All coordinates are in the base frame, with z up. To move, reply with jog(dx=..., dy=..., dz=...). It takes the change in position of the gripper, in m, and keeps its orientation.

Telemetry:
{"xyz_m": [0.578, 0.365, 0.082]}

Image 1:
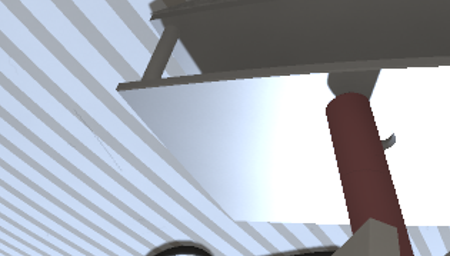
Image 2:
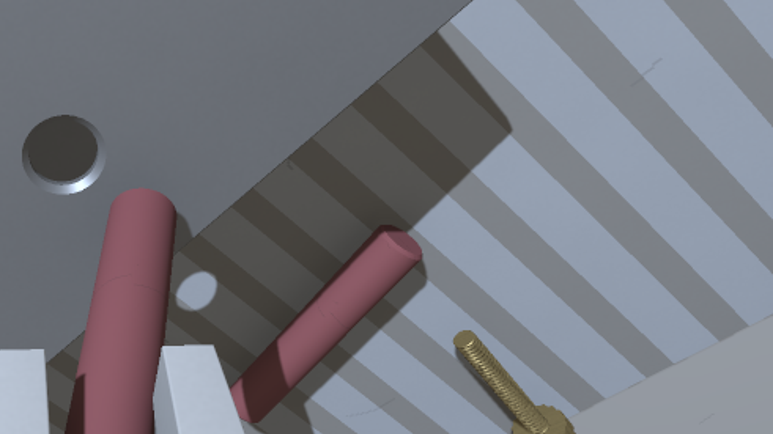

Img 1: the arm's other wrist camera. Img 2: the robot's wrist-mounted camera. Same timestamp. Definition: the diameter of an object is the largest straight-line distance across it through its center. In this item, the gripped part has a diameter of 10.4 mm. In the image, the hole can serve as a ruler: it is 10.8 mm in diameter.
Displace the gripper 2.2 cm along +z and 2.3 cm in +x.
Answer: jog(dx=0.023, dy=0.000, dz=0.022)
